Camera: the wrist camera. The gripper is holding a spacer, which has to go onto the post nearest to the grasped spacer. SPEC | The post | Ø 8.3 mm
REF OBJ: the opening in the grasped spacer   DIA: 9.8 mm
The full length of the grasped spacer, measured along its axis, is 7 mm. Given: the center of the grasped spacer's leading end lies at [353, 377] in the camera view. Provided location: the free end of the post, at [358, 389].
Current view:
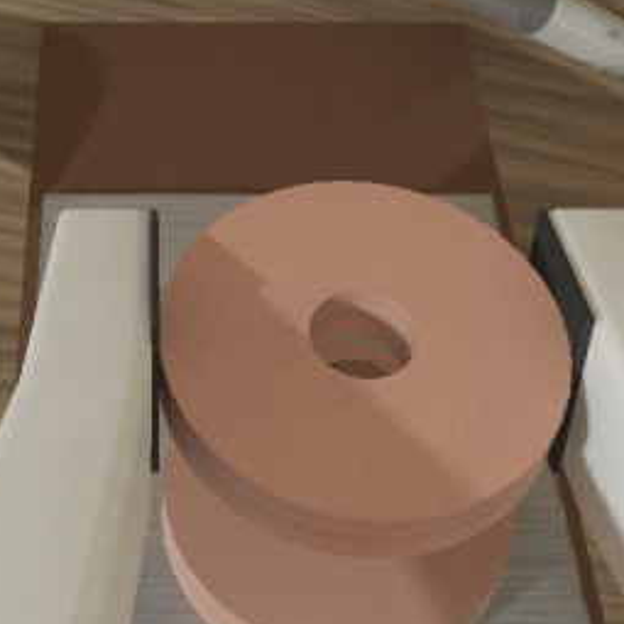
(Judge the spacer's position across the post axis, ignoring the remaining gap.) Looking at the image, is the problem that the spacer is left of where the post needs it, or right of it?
It's left of it.
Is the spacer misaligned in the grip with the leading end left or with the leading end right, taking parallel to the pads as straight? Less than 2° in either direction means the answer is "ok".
ok
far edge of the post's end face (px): [364, 361]
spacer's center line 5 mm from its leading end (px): [360, 347]
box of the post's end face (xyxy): [323, 360, 394, 419]
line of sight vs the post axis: 34°
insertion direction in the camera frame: [0.00, 0.66, 0.75]
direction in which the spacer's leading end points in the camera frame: [0.00, 0.66, 0.75]
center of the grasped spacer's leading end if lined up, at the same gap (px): [361, 379]
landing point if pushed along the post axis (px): [351, 387]
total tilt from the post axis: 0°
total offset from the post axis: 0.7 mm
